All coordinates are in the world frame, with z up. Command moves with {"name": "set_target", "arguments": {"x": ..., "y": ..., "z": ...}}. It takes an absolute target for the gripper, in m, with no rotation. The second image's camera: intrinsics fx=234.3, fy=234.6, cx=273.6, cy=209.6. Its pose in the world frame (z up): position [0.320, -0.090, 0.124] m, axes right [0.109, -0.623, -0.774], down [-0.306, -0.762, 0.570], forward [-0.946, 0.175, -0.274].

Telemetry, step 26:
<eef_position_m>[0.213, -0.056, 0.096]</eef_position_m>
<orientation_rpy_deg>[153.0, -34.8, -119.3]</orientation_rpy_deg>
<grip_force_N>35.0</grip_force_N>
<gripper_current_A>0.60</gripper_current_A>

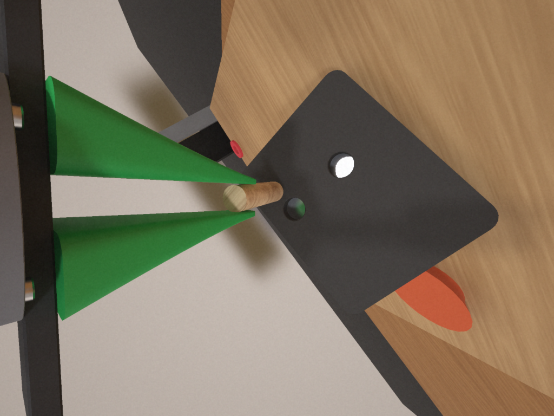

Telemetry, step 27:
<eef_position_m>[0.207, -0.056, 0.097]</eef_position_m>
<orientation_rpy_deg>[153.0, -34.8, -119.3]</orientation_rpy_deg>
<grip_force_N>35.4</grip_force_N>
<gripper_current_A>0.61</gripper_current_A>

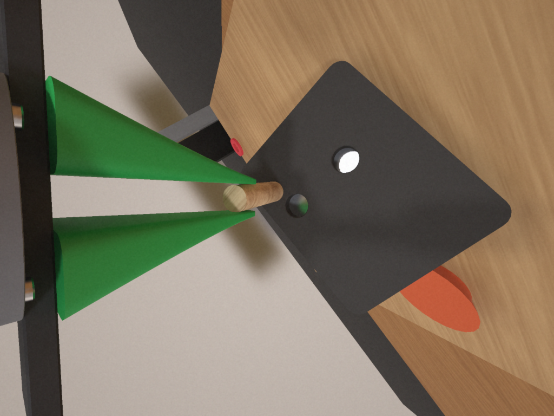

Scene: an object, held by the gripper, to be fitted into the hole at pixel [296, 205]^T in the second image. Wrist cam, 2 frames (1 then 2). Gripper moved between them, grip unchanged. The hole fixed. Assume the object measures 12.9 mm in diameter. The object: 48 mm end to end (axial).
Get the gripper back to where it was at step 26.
{"name": "set_target", "arguments": {"x": 0.213, "y": -0.056, "z": 0.096}}
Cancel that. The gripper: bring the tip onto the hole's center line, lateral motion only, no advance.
{"name": "set_target", "arguments": {"x": 0.211, "y": -0.073, "z": 0.093}}
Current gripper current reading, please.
0.61 A
